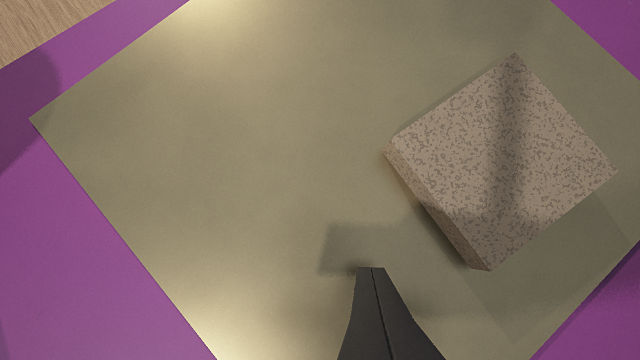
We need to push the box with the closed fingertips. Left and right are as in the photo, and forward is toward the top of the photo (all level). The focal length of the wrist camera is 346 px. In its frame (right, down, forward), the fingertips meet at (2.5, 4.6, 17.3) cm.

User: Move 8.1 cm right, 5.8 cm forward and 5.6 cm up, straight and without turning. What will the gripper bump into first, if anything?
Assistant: Nothing
